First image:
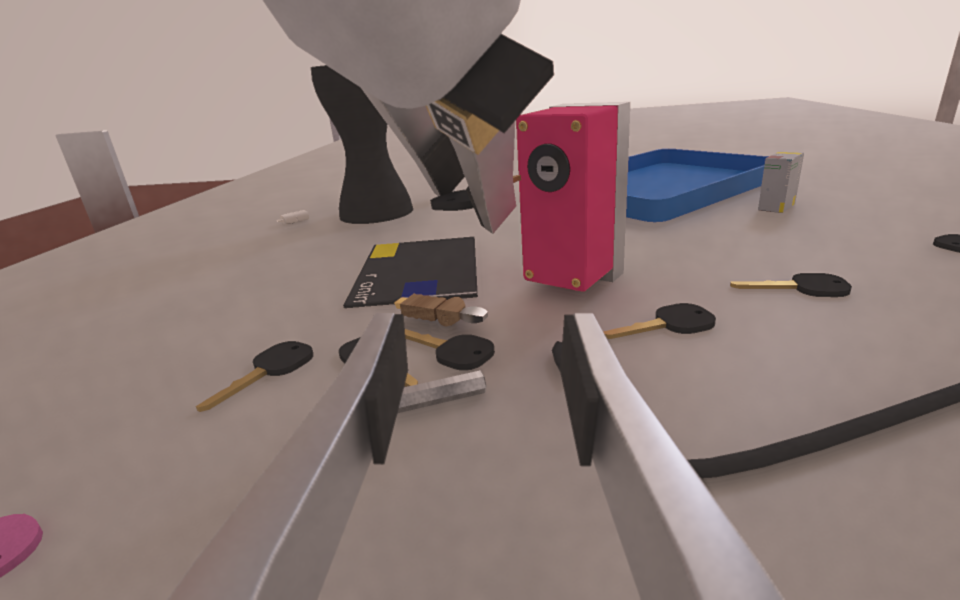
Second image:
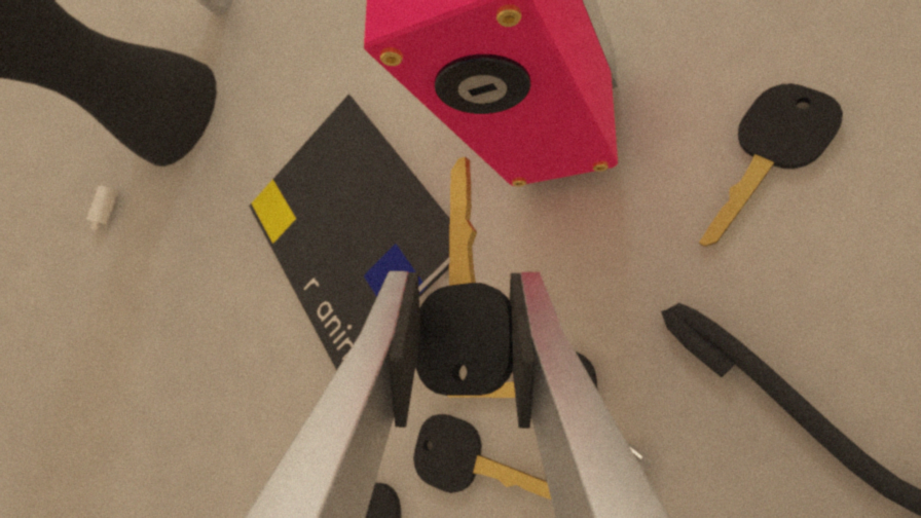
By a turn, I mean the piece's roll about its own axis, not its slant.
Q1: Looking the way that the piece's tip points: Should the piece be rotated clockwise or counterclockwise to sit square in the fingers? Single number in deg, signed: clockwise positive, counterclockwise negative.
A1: 30.6
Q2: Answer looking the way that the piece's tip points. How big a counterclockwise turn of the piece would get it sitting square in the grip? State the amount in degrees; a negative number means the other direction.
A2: -30.6
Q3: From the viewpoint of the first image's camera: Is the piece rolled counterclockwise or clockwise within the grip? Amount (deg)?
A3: 30.6° counterclockwise
